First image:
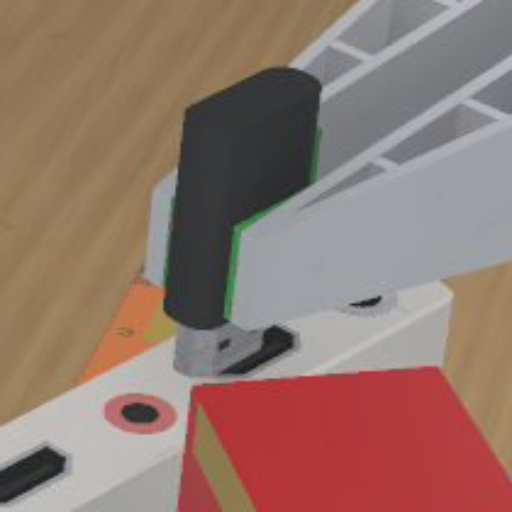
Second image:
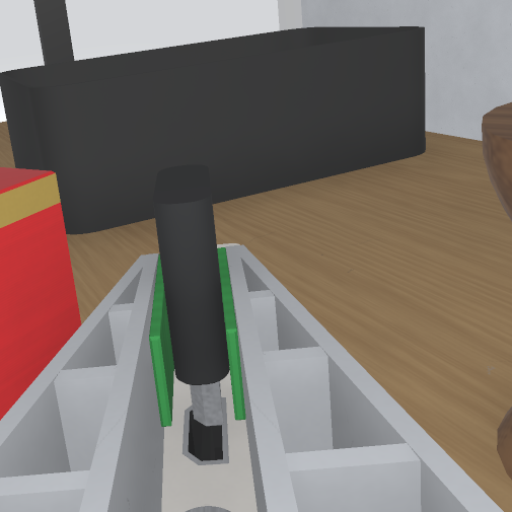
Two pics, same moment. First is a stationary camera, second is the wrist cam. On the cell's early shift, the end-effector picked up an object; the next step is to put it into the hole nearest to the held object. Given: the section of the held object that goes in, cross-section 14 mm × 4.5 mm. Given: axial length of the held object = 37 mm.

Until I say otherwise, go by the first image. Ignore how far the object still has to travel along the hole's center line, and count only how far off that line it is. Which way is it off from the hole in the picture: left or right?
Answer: Left

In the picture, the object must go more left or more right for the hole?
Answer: More right

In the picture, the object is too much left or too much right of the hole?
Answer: Too much left

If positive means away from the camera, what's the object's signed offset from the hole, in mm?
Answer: -4.1 mm

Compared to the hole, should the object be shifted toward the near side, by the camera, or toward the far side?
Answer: Toward the far side, 4.1 mm.

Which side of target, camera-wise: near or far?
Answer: Near.
